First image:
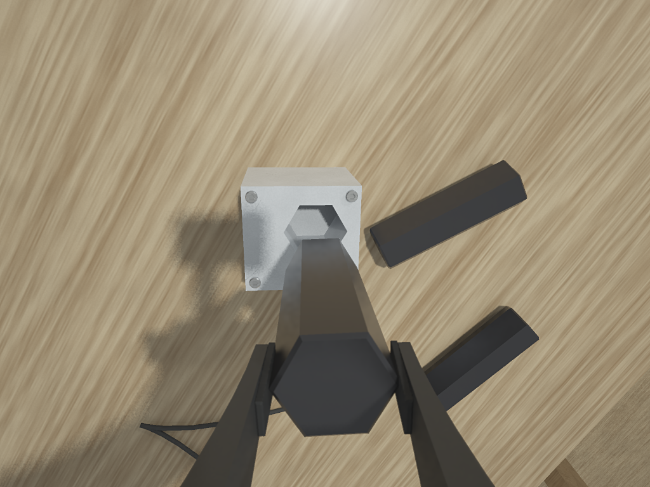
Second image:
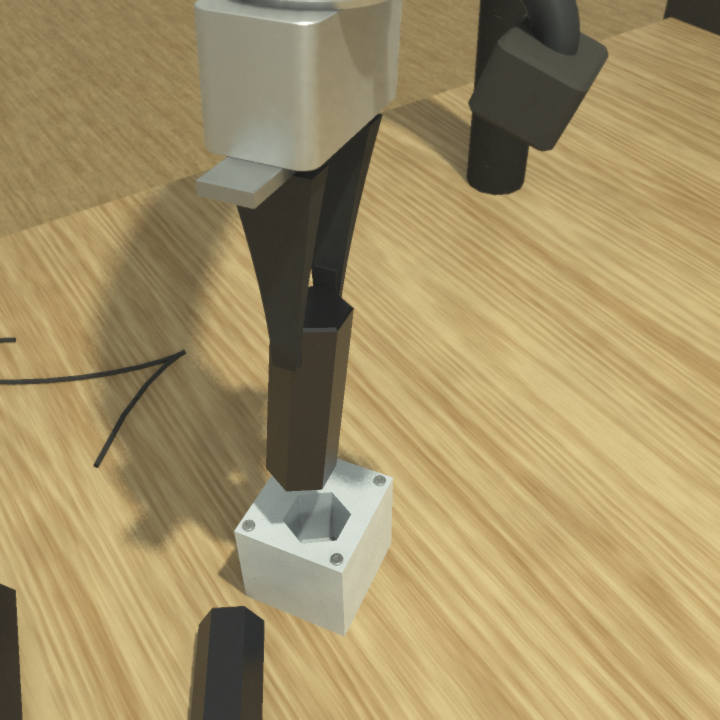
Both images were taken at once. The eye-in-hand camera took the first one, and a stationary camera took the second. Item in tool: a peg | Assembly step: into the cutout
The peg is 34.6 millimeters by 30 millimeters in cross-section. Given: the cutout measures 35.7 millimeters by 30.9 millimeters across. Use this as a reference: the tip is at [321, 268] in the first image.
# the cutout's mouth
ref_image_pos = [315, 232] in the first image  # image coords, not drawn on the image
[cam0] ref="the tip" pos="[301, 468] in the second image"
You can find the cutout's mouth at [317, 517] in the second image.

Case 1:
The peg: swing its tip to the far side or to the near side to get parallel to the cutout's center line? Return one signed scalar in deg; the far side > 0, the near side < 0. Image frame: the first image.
-5
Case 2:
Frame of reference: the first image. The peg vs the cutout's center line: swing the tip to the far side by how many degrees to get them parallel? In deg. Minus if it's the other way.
-5
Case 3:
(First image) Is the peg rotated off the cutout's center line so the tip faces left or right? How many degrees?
right, 2 degrees
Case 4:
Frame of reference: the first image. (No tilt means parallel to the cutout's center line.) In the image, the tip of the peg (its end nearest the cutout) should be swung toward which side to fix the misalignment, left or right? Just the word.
left
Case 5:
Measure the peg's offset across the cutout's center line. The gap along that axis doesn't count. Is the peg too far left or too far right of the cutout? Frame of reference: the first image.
left
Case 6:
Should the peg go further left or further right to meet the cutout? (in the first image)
right
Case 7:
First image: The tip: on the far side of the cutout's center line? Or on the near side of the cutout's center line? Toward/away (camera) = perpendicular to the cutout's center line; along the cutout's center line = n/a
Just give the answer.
far side
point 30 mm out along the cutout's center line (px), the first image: [320, 250]
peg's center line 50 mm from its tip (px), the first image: [326, 309]
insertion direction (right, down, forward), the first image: [-0.10, -0.33, 0.94]
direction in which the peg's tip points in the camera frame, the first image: [-0.04, -0.25, 0.97]
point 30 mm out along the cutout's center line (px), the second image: [314, 480]
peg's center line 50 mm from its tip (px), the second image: [306, 395]
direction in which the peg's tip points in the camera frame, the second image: [-0.09, 0.74, 0.66]
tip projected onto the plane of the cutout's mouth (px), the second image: [305, 512]
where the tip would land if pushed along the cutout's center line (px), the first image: [315, 243]
